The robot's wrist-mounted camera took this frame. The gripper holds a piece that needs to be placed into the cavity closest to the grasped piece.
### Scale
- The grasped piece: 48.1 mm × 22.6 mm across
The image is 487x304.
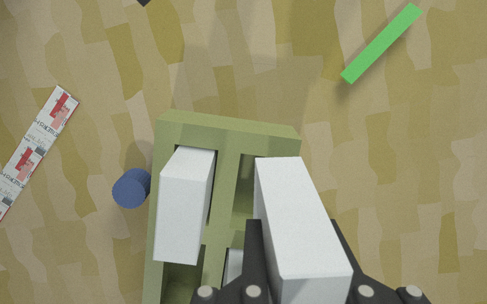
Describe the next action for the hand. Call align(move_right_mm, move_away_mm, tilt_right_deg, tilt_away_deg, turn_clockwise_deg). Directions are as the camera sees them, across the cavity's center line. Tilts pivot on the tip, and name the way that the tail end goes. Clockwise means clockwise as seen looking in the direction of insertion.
align(-10.9, 12.9, -2, -13, 8)
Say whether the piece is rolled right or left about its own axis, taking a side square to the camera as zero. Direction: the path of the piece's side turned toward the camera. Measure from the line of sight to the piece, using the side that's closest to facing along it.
Right
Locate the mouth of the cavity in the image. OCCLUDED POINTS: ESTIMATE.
(255, 195)
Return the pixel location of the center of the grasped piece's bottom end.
(275, 196)
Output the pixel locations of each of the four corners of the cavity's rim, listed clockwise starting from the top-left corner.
(240, 153), (283, 159), (269, 234), (229, 229)
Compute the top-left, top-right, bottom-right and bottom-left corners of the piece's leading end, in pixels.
(256, 158), (298, 157), (291, 229), (254, 230)
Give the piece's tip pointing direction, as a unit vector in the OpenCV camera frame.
[-0.08, -0.48, 0.87]
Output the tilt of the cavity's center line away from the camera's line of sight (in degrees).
23.5 degrees
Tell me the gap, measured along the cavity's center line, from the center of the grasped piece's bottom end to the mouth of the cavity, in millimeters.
35 mm
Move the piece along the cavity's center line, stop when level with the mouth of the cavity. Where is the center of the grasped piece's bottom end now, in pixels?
(269, 173)
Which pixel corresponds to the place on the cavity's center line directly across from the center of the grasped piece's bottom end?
(258, 221)
